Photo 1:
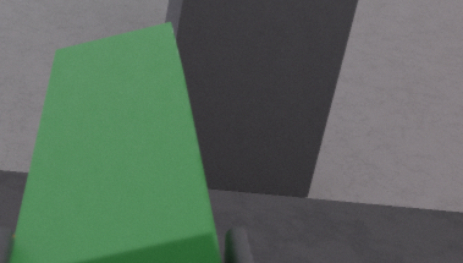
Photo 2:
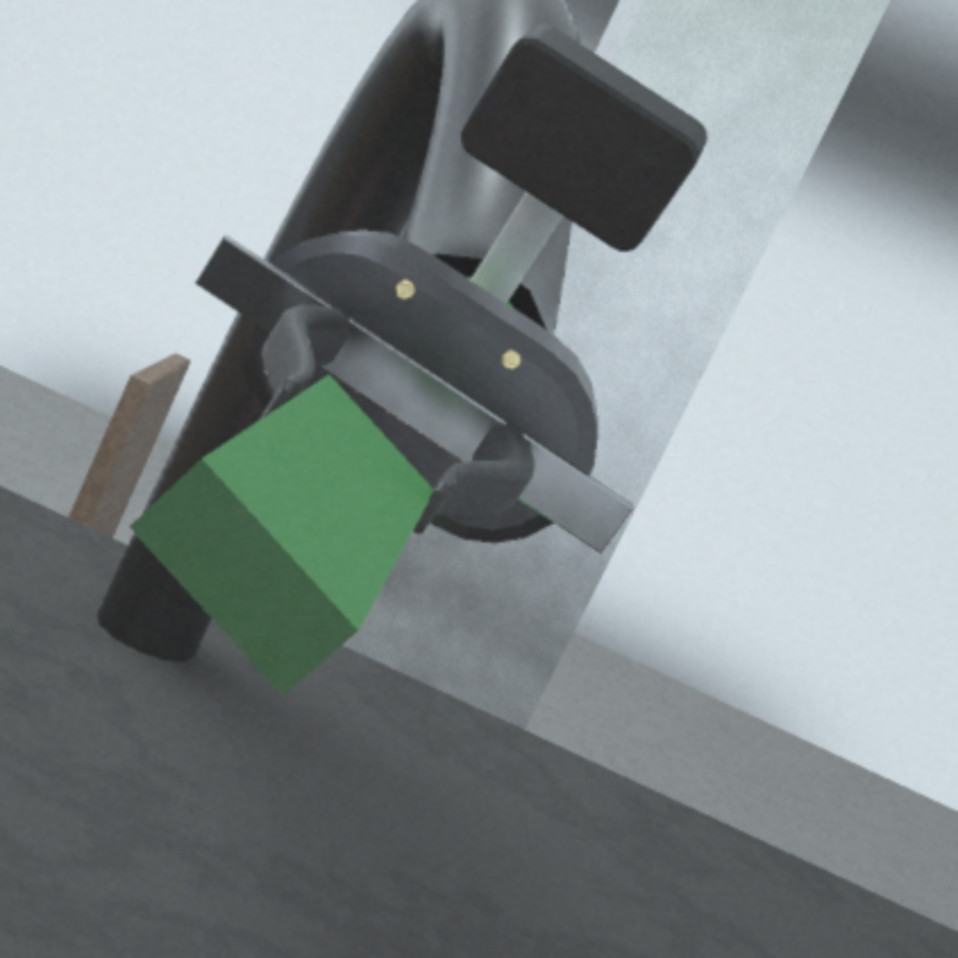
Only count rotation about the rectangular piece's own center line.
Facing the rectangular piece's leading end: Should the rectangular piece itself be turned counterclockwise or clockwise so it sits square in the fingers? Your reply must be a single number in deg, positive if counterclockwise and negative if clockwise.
14.3
